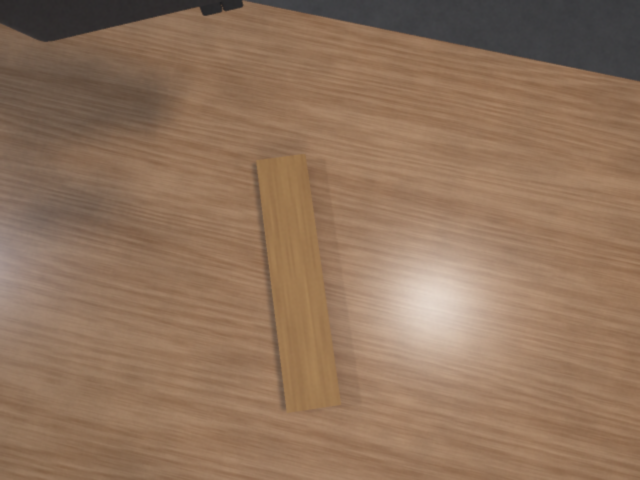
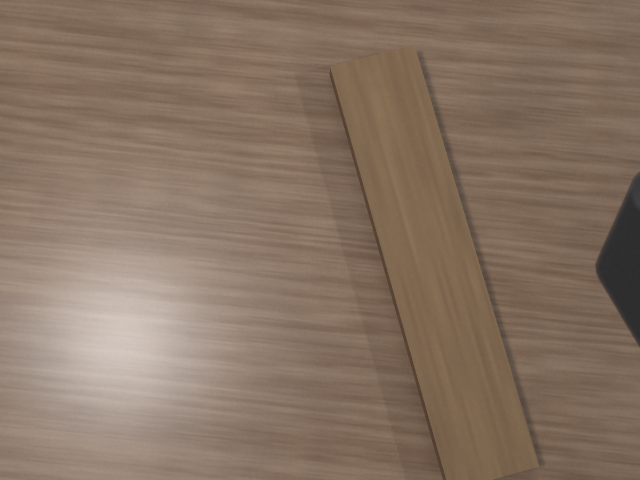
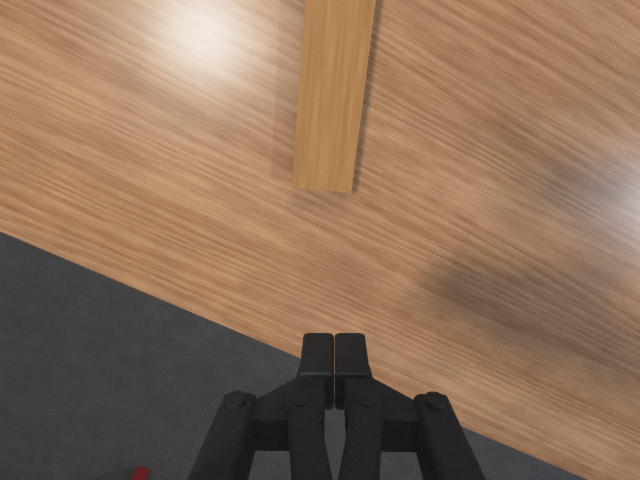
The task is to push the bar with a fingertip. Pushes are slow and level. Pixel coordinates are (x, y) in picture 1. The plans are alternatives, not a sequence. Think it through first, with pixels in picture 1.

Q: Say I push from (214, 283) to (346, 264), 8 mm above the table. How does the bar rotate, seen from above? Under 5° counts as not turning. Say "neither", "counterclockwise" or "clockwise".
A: Center of mass: (297, 277)
Looking along the push, its line passes 5 mm left of the center of mass.
Pushing on the left turns it clockwise.
Answer: clockwise

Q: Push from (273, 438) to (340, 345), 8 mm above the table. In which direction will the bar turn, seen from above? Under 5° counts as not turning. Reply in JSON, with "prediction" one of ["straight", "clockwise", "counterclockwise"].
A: Center of mass: (297, 277)
Looking along the push, its line passes 63 mm right of the center of mass.
Pushing on the right turns it counterclockwise.
Answer: {"prediction": "counterclockwise"}

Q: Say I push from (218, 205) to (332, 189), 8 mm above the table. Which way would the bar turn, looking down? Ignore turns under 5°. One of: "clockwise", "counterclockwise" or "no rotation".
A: Center of mass: (297, 277)
Looking along the push, its line passes 72 mm left of the center of mass.
Pushing on the left turns it clockwise.
Answer: clockwise
